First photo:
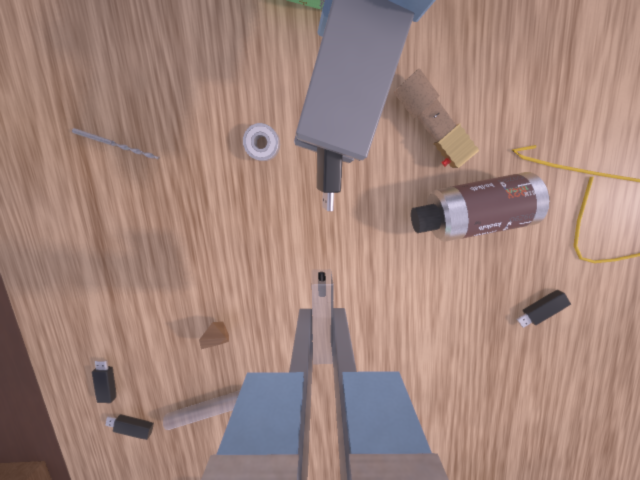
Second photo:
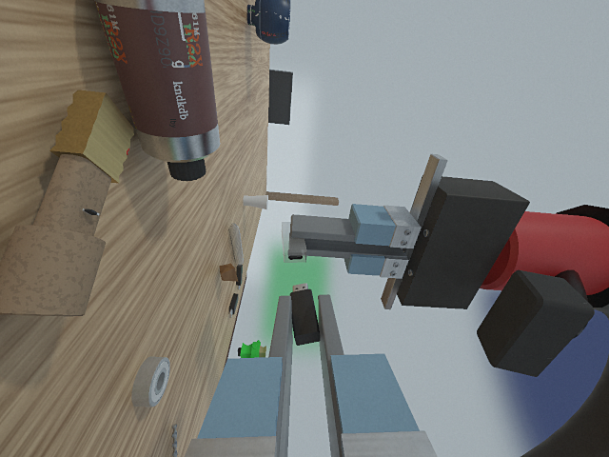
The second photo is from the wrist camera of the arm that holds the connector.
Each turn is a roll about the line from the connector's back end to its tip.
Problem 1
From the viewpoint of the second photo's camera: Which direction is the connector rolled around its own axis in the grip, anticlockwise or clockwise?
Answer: anticlockwise
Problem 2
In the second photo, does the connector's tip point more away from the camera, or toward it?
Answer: away
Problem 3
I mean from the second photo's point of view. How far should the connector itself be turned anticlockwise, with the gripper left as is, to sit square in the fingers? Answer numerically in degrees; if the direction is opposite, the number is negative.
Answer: -8
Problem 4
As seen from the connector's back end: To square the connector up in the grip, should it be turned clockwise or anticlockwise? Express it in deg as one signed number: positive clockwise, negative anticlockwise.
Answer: 8
